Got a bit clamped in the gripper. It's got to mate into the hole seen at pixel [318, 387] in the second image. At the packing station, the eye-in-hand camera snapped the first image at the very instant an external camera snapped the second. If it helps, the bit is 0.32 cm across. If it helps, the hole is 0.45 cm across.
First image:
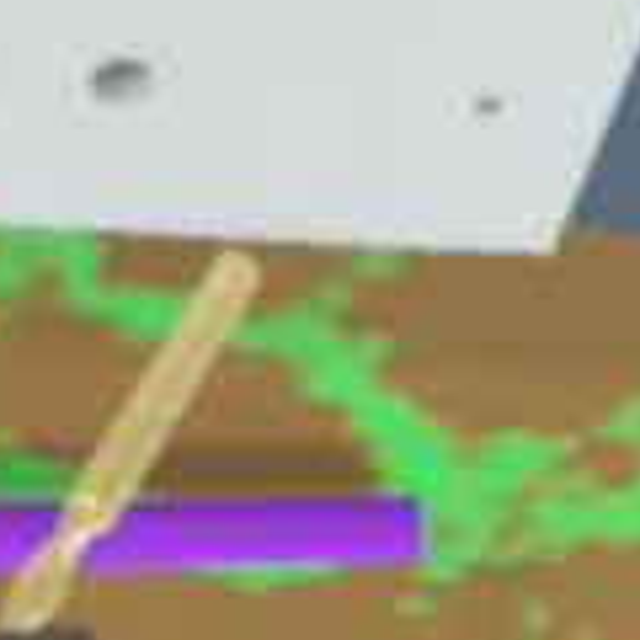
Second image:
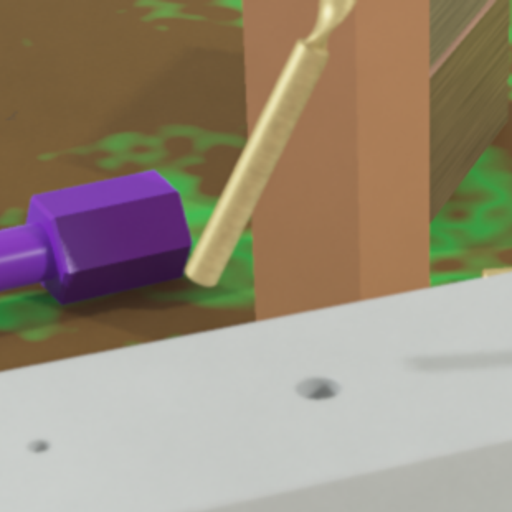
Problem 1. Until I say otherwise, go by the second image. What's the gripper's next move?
Swing the bit's back end 27° to the left and 10° toward the viewer, pivoting on its leading end. Move the bit 11.0 mm to the right and 4.1 mm toward the viewer. Then guide it straight in.
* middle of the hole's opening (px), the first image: (120, 83)
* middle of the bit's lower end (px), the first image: (239, 267)
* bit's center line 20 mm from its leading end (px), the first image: (123, 457)
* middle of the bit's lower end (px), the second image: (199, 279)
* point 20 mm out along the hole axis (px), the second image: (313, 203)
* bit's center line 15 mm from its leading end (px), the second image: (266, 144)
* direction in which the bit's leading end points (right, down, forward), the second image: [-0.47, 0.84, 0.25]
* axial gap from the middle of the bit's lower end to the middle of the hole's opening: 10.2 mm
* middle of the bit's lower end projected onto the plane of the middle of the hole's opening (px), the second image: (204, 371)
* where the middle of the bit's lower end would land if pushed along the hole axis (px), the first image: (223, 165)
